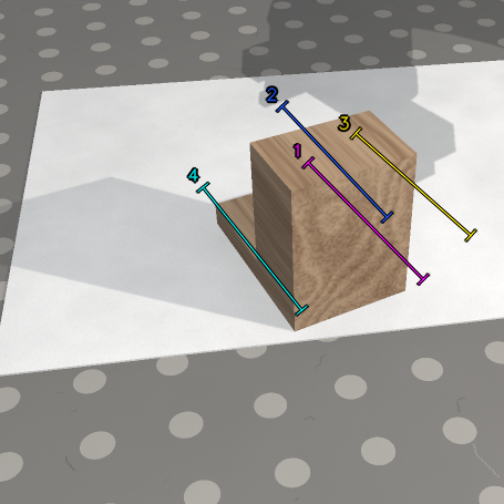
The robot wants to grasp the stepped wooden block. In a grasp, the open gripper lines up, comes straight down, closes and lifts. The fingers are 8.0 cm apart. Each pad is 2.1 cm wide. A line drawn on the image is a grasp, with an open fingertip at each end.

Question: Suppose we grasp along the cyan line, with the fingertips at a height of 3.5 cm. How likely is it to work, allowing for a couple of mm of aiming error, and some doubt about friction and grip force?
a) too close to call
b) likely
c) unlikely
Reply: b
